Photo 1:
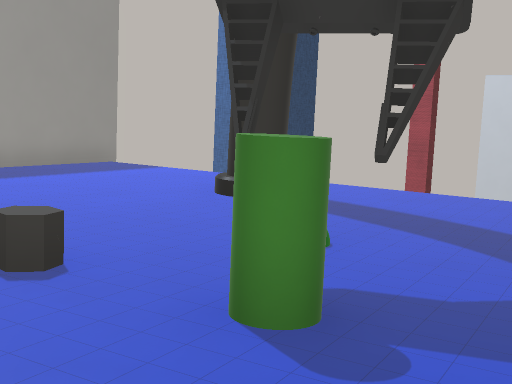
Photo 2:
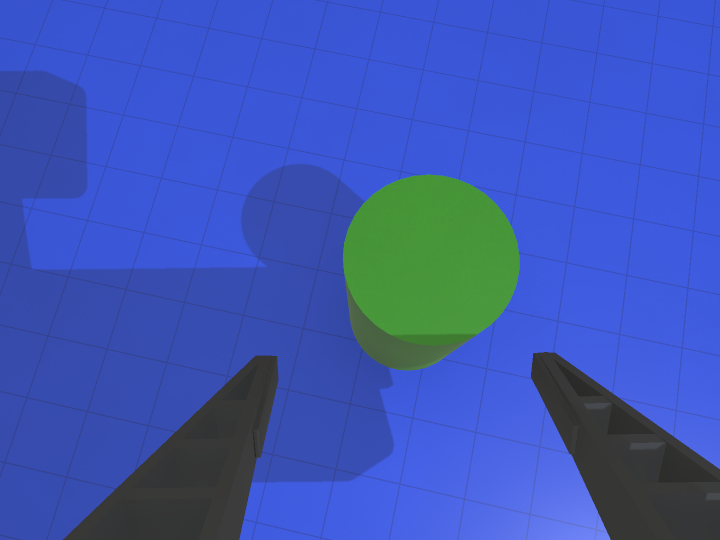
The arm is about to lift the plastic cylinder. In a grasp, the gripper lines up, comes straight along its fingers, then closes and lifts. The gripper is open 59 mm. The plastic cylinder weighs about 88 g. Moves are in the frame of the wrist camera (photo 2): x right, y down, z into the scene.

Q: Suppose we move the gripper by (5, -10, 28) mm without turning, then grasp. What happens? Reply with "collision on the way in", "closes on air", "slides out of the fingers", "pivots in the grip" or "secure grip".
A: secure grip

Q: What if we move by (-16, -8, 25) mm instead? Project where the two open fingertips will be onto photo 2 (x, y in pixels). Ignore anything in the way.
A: (230, 322) and (445, 320)

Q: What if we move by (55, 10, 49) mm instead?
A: (473, 373) and (661, 370)

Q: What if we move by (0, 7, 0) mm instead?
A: (276, 396) and (530, 393)

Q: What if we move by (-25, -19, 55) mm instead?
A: (223, 280) and (406, 278)
